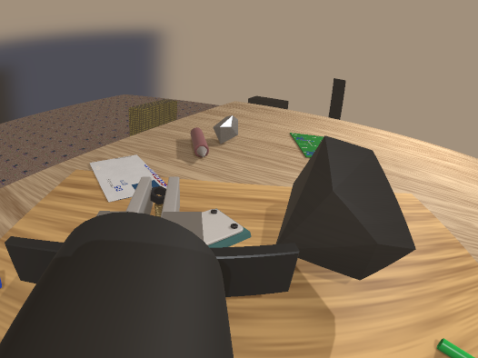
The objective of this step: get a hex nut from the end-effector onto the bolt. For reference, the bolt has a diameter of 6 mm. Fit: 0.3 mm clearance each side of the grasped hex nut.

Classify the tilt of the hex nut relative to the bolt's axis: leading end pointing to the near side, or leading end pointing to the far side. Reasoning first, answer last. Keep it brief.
If it were straight, the hex nut would be seen about 64° from end-on
It's seen about 49° from end-on
Its tail end leans 64 - 49 = 15° to the near side, so its leading end points to the far side
=> far side
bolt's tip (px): [159, 204]
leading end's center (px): [158, 198]
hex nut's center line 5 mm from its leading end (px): [159, 192]
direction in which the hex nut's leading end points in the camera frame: [-0.17, 0.83, 0.54]
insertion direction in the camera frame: [0.02, 0.95, 0.32]
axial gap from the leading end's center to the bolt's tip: 3.5 mm
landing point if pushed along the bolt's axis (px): [159, 204]
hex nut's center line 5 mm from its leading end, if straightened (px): [158, 190]
